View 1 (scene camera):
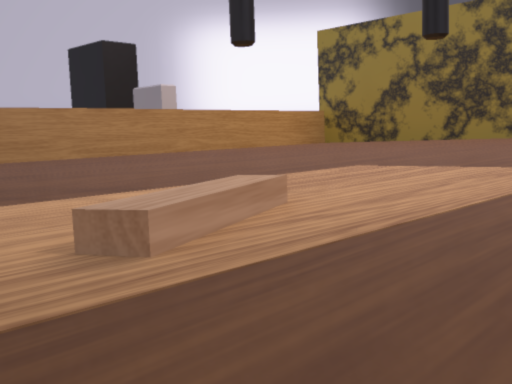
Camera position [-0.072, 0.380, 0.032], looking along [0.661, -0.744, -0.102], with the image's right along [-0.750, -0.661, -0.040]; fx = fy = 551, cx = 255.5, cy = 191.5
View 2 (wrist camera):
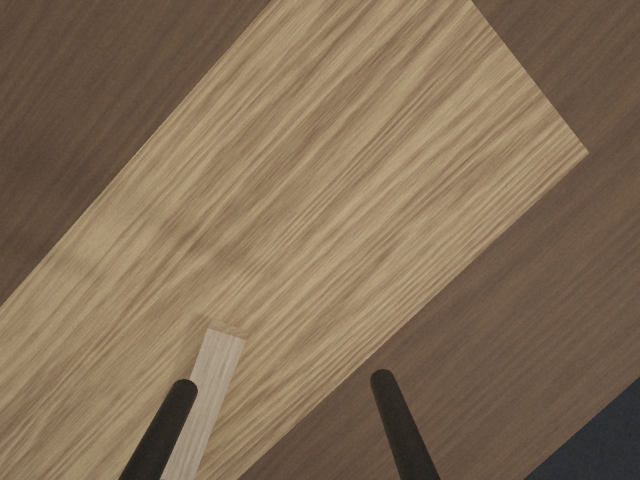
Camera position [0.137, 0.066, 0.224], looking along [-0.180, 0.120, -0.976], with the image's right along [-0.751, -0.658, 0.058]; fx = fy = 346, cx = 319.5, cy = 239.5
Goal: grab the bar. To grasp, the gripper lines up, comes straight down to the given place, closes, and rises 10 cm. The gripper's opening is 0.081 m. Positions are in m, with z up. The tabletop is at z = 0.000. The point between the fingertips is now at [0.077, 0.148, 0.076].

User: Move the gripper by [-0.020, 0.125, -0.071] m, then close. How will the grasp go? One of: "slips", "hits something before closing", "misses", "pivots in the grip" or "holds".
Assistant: holds

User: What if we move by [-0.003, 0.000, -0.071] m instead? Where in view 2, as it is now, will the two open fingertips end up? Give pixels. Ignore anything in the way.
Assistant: [231, 323] and [351, 318]

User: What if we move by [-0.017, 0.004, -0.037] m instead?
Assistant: [236, 370] and [373, 363]
